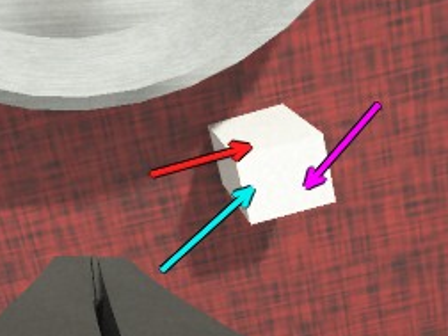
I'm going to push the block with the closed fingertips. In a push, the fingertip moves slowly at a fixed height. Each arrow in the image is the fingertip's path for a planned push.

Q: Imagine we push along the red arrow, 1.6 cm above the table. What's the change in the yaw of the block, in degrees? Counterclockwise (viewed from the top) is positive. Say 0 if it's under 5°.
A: -18
